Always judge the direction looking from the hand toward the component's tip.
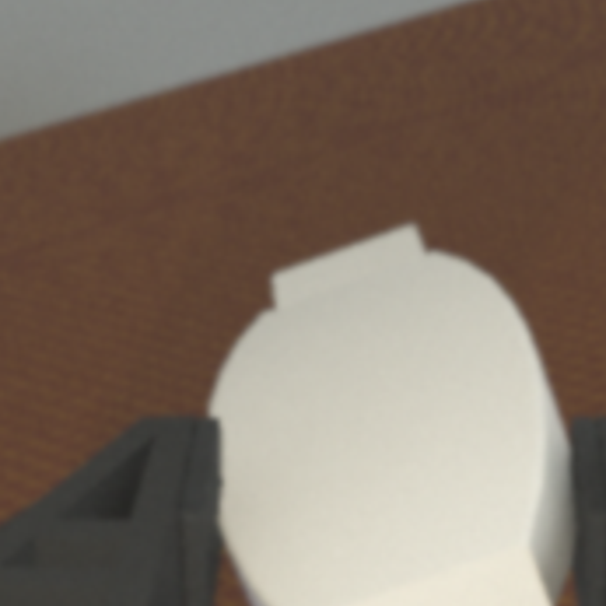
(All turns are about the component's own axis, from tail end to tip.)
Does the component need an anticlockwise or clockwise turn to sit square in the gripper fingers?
Clockwise
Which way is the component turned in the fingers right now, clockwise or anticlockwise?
Anticlockwise
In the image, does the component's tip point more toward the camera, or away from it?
Away
